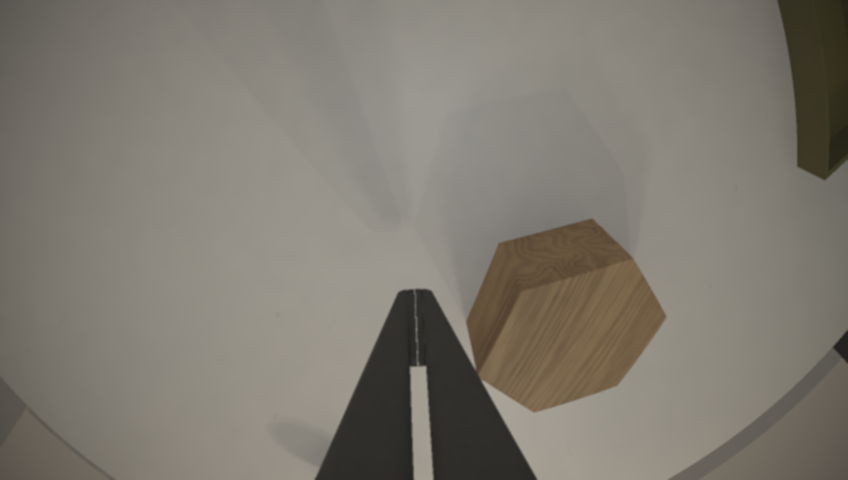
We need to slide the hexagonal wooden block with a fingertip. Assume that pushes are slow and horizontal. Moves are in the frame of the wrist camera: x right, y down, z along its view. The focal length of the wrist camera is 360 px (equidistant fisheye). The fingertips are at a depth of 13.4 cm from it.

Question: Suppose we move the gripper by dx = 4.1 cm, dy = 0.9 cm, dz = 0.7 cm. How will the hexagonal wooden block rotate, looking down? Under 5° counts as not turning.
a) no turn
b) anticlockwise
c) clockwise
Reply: a

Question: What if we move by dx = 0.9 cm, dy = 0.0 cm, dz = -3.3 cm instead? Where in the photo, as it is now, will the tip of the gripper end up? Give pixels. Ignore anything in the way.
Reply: [444, 310]
